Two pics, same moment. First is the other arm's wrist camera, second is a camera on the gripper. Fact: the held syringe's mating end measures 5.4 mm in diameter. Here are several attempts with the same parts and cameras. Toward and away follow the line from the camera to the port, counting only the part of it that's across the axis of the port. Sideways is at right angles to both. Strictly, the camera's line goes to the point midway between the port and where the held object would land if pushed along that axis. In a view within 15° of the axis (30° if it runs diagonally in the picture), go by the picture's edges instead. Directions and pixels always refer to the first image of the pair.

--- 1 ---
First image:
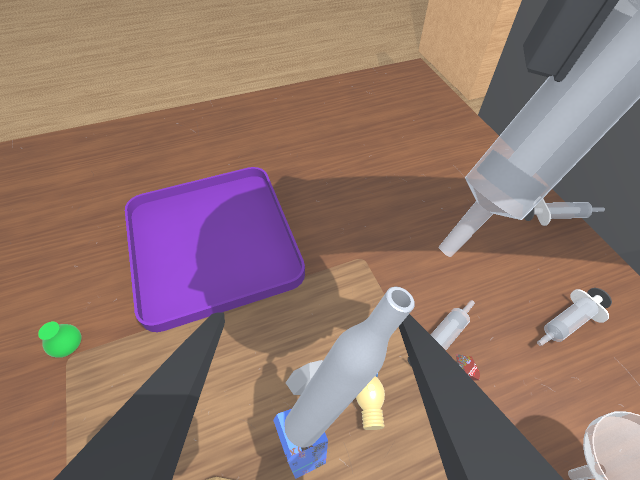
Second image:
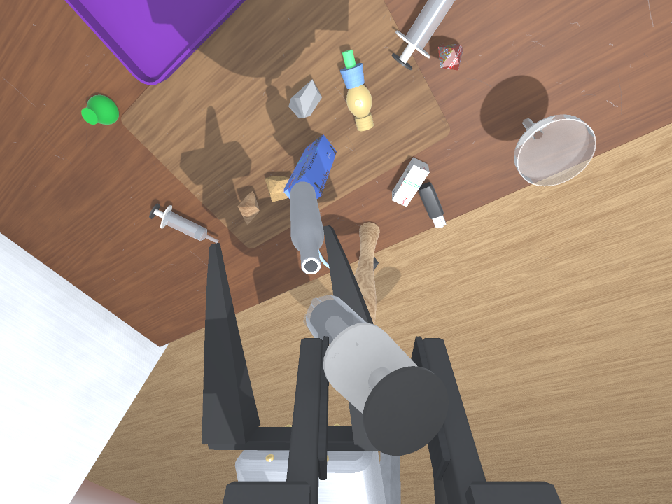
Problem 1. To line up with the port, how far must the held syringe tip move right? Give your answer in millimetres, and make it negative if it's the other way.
-1.7
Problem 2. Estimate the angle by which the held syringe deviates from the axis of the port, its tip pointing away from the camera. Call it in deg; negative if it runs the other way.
-20
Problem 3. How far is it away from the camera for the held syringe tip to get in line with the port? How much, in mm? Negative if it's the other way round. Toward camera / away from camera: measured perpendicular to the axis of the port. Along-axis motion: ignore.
3.0
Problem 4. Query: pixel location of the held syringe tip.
(444, 251)
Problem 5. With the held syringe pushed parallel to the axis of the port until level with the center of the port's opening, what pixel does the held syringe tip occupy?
(401, 306)
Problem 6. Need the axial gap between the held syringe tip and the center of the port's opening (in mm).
27.7

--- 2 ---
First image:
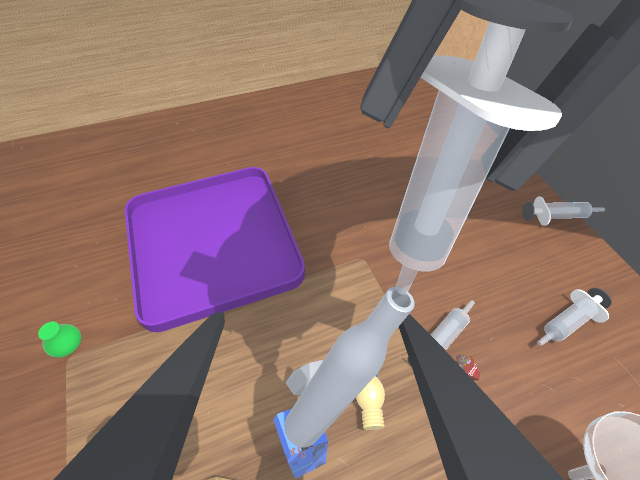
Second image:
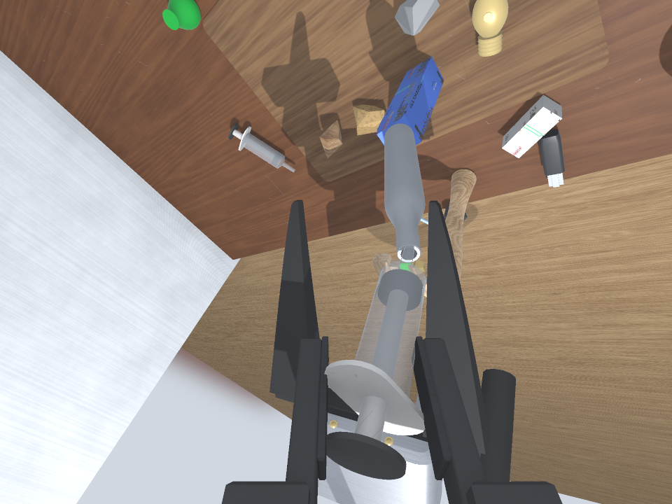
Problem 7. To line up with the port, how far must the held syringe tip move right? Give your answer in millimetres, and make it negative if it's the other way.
1.6
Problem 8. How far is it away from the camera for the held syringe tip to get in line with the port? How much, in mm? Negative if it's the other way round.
-3.1
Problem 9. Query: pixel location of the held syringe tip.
(401, 289)
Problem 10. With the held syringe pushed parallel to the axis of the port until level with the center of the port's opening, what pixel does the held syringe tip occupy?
(401, 290)
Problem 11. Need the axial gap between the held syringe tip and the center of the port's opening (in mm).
0.6
